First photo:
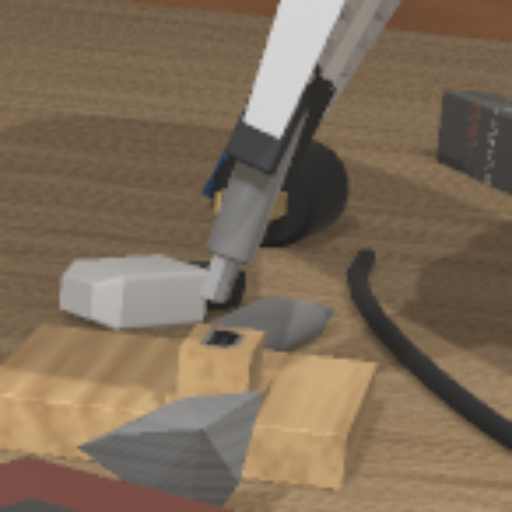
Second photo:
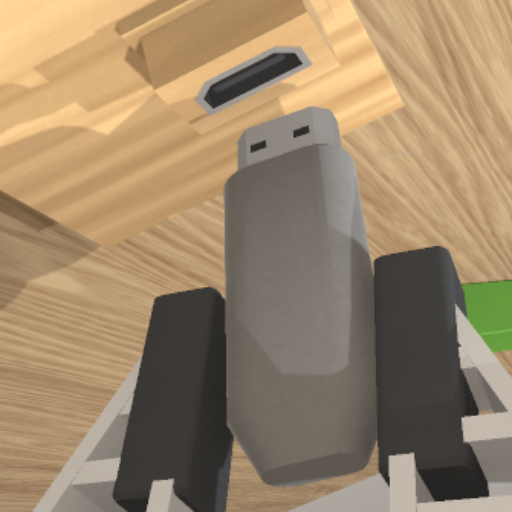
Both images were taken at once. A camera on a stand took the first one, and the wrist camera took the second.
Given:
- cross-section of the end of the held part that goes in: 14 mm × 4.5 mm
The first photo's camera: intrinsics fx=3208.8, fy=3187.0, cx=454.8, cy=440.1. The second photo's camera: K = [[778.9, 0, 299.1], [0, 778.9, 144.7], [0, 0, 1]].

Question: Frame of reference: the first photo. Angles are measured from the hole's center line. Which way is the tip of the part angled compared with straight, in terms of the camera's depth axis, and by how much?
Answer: Toward the camera, 6°
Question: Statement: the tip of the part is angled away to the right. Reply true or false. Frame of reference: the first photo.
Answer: false
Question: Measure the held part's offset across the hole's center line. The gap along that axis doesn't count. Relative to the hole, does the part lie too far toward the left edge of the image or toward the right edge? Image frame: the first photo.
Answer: It lies too far toward the left edge.
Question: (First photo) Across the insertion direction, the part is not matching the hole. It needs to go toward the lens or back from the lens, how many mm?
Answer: Back from the lens, 1.5 mm.
